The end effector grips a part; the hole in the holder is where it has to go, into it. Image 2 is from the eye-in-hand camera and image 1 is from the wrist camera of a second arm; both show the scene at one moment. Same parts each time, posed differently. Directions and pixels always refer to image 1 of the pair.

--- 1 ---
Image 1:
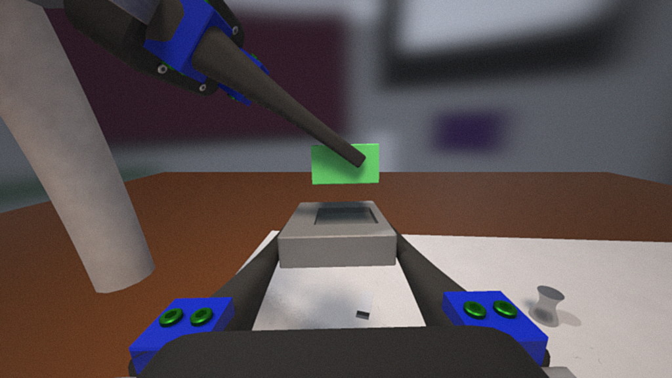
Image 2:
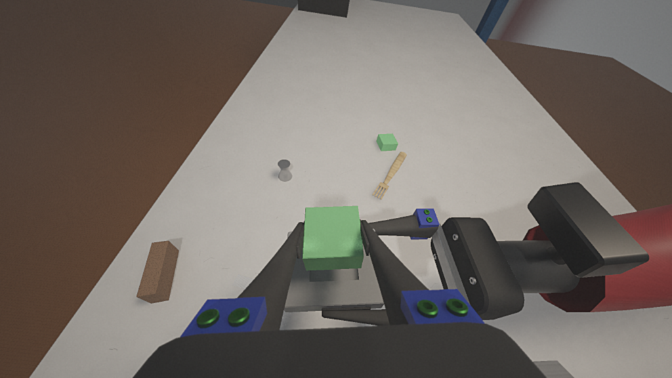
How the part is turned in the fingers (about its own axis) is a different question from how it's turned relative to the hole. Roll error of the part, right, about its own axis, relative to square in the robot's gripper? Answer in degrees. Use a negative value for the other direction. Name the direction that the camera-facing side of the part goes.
0

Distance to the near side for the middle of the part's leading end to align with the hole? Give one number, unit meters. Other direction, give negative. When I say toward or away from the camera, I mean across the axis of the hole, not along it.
0.000

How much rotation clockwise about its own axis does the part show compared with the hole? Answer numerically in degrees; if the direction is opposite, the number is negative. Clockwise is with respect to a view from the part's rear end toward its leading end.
0

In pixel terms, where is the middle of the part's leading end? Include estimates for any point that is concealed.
x=344, y=179

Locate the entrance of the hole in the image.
x=345, y=214

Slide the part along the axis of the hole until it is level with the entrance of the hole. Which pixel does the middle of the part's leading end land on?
x=345, y=214

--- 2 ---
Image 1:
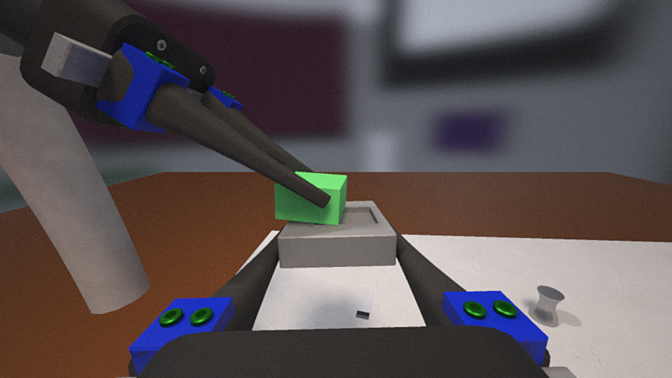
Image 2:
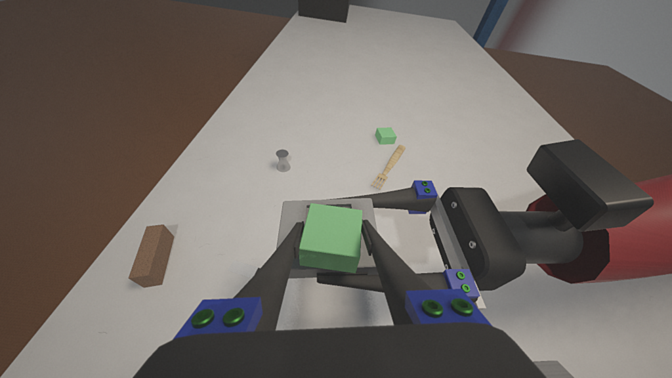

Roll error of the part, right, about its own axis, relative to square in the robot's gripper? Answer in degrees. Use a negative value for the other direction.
-8

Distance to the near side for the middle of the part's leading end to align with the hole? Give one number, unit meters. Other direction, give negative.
0.000

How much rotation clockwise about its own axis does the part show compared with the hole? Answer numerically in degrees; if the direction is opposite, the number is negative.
9

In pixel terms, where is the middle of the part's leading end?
x=314, y=211

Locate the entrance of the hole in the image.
x=345, y=214

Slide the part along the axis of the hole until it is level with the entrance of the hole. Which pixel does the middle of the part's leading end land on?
x=314, y=216
